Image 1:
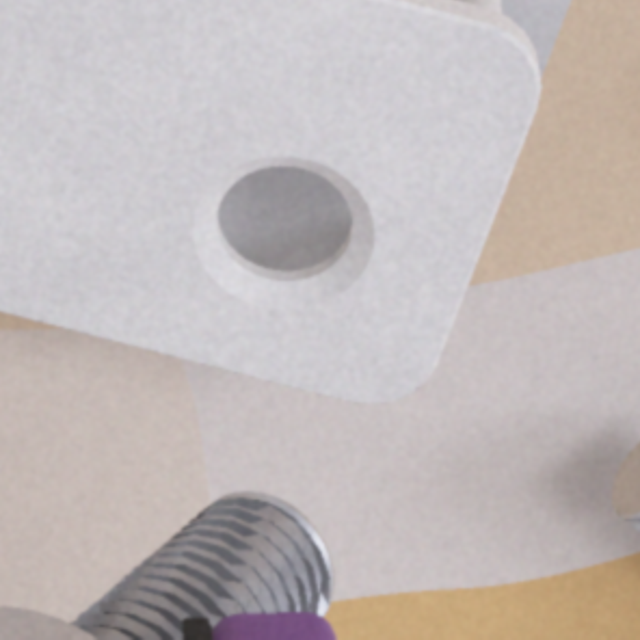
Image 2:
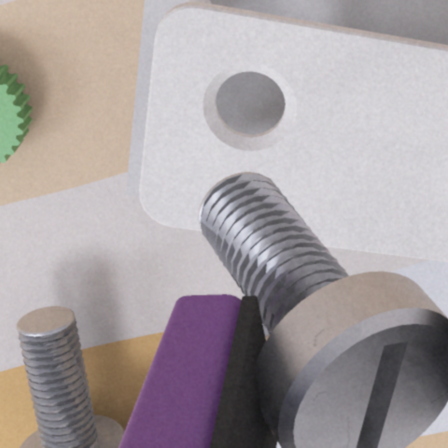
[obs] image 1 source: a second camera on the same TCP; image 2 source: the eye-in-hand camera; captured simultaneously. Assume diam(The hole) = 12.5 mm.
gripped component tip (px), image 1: (264, 562)
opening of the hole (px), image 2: (250, 107)
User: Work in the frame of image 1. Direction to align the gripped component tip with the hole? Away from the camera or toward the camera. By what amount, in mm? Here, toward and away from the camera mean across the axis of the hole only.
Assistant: 0 mm
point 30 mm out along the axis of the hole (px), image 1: (271, 438)
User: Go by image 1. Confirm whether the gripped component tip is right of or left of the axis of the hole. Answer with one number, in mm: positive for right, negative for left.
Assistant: 0
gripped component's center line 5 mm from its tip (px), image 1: (234, 591)
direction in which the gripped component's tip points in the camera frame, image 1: [0.50, -0.22, 0.84]
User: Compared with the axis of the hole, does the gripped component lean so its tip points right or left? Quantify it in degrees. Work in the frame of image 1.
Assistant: right, 23.4 degrees
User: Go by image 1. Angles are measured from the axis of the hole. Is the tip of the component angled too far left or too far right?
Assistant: Too far right
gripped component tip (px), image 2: (238, 207)
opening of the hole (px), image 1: (283, 234)
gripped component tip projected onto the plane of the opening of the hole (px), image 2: (250, 106)
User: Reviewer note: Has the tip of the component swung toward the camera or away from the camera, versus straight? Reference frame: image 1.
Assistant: The tip has swung 12.6° away from the camera.
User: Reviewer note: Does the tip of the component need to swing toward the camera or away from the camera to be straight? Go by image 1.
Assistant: The tip needs to swing 12.6° toward the camera.
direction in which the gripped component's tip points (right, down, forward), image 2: [-0.52, -0.51, 0.69]
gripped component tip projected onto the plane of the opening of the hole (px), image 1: (283, 236)
